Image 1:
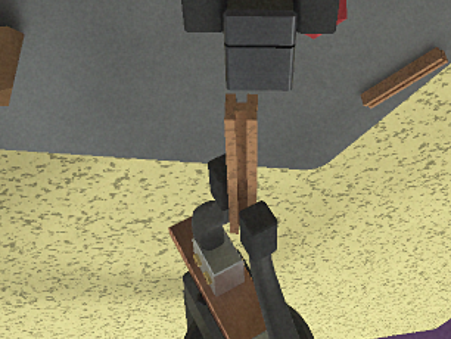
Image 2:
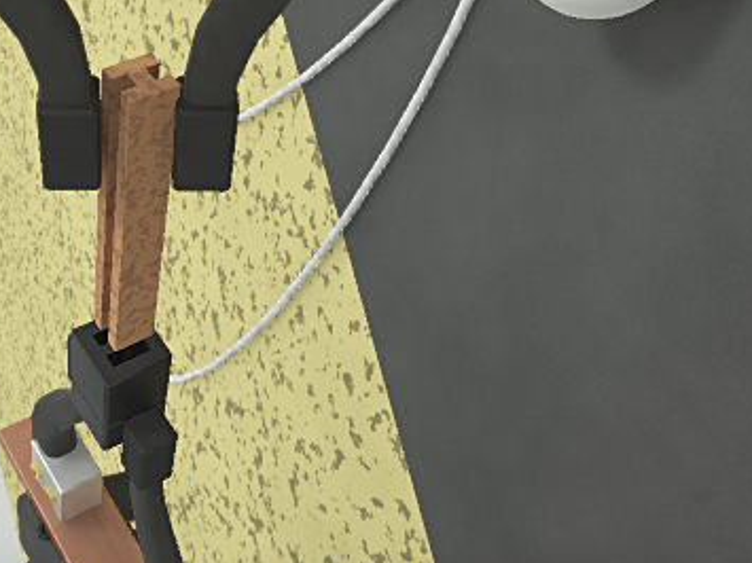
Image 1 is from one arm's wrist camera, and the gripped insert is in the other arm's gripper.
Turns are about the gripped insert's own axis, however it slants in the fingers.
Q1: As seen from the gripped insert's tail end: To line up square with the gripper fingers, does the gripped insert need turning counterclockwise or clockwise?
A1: clockwise

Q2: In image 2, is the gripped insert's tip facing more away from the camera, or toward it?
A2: away

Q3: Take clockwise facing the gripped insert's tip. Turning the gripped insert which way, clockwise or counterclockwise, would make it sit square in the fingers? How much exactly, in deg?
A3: counterclockwise, 30.6°
